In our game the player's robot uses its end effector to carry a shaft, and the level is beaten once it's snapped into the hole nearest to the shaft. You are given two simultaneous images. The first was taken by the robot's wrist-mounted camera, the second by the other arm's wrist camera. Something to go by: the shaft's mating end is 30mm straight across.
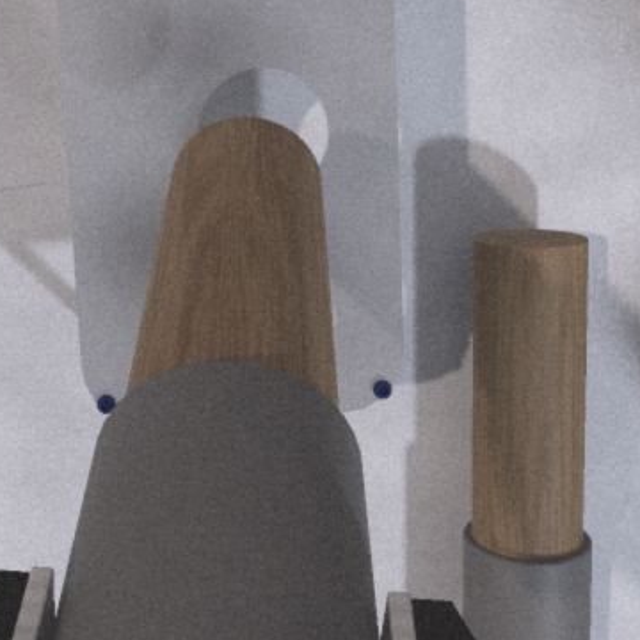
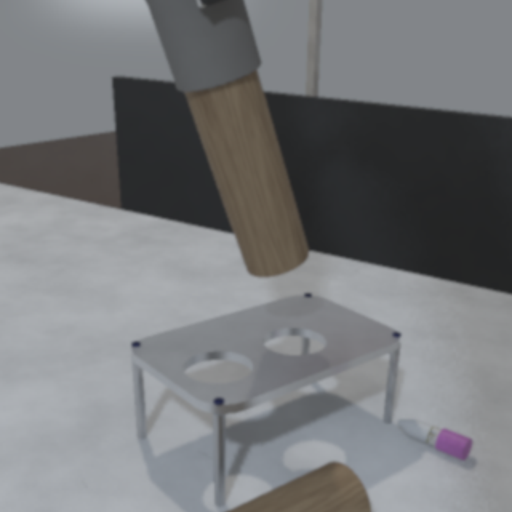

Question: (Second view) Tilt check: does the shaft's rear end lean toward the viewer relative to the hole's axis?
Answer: Yes

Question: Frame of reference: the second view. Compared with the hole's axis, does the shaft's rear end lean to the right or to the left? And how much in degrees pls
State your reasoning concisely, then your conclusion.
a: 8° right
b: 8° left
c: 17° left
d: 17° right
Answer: Tip at (277, 260)
50 mm back along its center line: (245, 157)
If it were straight, that would be at (280, 149)
The difference has a component of 34.4 px to the left
At about 2.35 px/mm, that's 34.4 / 2.35 = 14.6 mm
Its rear end leans asin(14.6 / 50) = 17° that way, so its tip points to the right
Answer: c

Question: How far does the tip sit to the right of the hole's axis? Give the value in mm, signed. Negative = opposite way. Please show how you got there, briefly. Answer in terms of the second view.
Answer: Tip at (277, 260), hole at (294, 341)
Gap along the axis ≈ 40.9 mm
Pushed straight in, it lands at (275, 340)
Its miss has a component of 19.0 px to the left
Scale that way ≈ 2.06 px/mm
Offset = 19.0 / 2.06 = 9.2 mm
Answer: -9.2
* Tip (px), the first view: (246, 186)
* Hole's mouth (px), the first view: (263, 134)
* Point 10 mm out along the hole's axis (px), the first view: (266, 137)
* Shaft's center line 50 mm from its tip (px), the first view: (237, 325)
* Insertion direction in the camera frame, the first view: [-0.02, -0.13, 0.99]
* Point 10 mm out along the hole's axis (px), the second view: (295, 322)
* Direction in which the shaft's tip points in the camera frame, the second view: [0.25, 0.80, 0.54]
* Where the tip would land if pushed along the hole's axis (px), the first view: (240, 165)

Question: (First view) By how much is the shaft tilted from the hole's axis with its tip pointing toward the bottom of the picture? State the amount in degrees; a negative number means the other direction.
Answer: -19

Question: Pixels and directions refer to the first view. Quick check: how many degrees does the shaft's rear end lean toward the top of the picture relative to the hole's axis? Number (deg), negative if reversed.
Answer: -19
